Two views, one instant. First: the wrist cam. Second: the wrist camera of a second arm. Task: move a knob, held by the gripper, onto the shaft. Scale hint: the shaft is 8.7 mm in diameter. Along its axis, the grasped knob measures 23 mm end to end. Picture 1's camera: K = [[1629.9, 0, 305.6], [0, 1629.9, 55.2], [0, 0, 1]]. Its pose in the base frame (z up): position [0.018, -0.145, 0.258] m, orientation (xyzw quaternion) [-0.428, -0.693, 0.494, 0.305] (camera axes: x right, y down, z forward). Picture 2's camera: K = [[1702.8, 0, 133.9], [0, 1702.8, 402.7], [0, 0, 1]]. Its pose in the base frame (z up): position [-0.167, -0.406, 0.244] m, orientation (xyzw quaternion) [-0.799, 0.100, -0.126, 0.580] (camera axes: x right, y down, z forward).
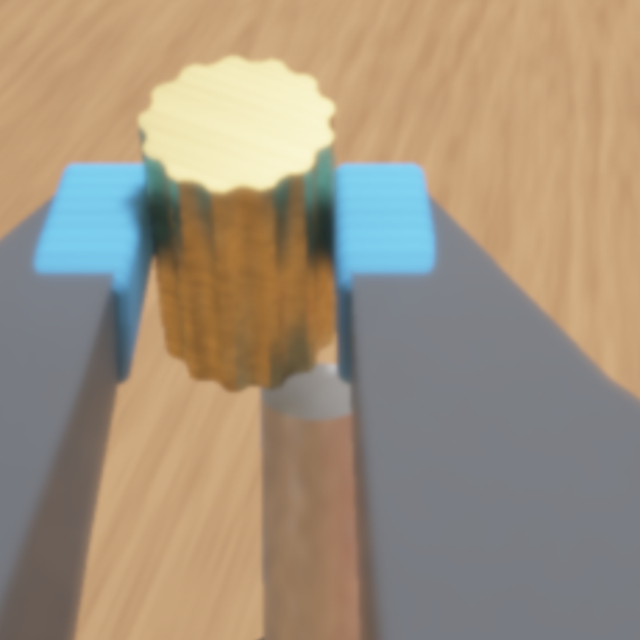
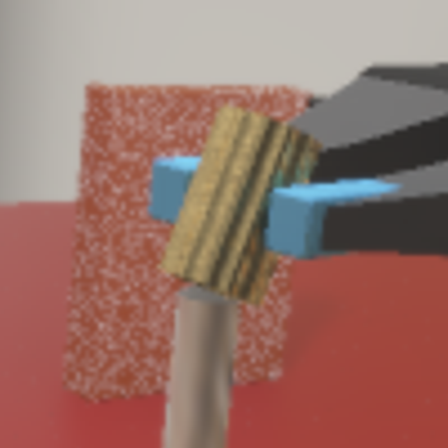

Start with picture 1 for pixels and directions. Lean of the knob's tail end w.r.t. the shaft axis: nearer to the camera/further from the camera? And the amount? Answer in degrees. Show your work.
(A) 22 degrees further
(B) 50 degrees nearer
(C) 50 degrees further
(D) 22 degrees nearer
If it were straight, the knob would be seen about 62° from end-on
It's seen about 40° from end-on
Its tail end leans 62 - 40 = 22° nearer to the camera, so its leading end points further from the camera
=> D
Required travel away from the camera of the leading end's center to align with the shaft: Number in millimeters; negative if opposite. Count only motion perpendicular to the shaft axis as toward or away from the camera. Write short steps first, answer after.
Picture 1: leading end at (249, 322), shaft at (315, 390)
Picture 2: leading end at (210, 288), shaft at (209, 295)
Let g be the gap along the axis, d the offset away from picture 1's camera, and s the offset to the right in picture 1
s ≈ -5.3 mm
In picture 1 it looks 5.5 mm out along the axis: 0.86 g + 0.51 d + 0.01 s = 5.5
In picture 2 it looks 0.9 mm out along the axis: 0.97 g - 0.17 d + 0.15 s = 0.9
Solving: g = 2.8 mm, d = 6.1 mm
=> -6.1
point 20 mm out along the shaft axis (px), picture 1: (315, 157)
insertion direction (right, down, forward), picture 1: [0.00, 0.95, 0.32]
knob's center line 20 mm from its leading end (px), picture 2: (264, 145)
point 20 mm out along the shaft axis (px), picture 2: (224, 148)
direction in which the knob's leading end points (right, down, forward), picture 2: [-0.35, 0.93, 0.03]
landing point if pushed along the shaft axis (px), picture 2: (207, 309)
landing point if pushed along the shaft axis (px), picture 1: (249, 352)
